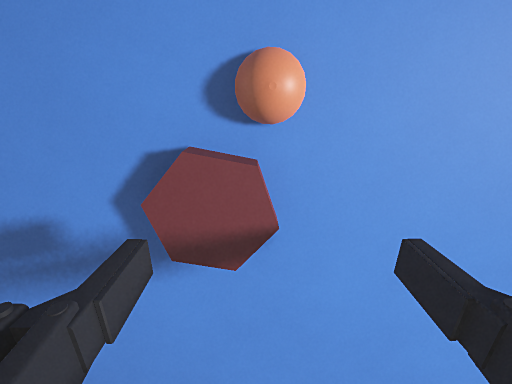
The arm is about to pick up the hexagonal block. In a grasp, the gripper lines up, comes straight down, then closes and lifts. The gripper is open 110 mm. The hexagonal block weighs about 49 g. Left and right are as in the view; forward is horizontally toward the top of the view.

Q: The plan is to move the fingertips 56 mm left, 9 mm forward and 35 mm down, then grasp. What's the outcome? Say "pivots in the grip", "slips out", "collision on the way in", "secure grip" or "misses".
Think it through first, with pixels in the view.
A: Open fingertips: (73, 206) and (268, 206)
Their height above the table: 7 mm
Way in: a finger hits the hexagonal block at (273, 211).
Answer: collision on the way in

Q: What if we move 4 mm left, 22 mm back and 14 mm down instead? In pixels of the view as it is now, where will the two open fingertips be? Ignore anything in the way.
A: (161, 274) and (366, 274)

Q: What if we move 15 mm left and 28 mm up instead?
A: (73, 307) and (400, 305)

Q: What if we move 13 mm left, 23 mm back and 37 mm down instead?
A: (158, 250) and (335, 250)

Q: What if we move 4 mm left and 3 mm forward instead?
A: (140, 251) and (389, 251)

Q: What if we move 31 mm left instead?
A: (80, 257) and (328, 256)
